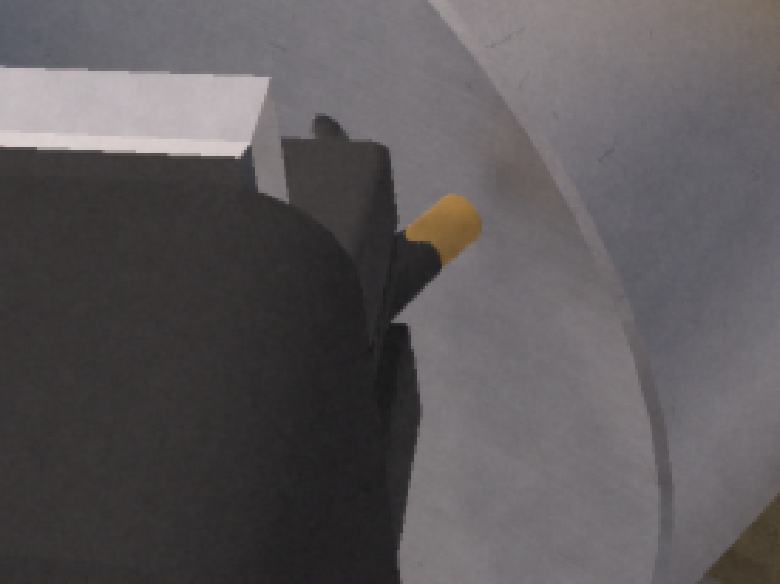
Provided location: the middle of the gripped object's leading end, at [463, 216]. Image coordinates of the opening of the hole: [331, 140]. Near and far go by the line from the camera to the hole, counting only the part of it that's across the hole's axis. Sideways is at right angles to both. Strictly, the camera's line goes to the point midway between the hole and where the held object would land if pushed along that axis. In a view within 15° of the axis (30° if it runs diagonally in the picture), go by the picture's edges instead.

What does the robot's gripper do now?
Shift the gripped object 11.2 mm up in the image and 12.8 mm away from the camera. Then slide it straight in.
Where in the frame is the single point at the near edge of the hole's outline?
[342, 130]
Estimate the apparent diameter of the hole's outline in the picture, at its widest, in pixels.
56 px
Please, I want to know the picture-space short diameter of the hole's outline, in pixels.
29 px
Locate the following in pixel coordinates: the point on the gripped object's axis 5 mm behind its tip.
[421, 250]
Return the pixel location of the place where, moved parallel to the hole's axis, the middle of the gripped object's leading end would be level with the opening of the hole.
[484, 198]
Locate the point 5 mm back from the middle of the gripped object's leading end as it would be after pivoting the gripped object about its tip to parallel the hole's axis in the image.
[422, 250]
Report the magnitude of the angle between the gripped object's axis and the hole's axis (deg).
0.7°
